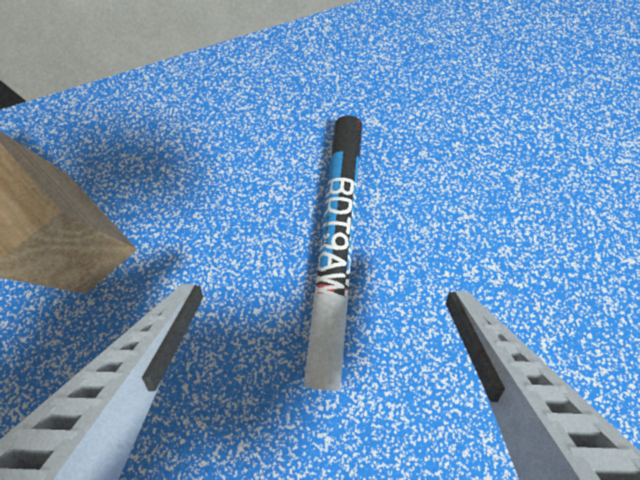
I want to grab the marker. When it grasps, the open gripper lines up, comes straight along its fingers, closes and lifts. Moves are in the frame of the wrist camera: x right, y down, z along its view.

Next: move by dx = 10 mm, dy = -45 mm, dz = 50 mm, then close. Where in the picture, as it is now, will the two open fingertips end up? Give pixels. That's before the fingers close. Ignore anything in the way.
(259, 187) and (425, 190)

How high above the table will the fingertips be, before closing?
16 mm

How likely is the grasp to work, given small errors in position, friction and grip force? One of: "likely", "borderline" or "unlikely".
unlikely
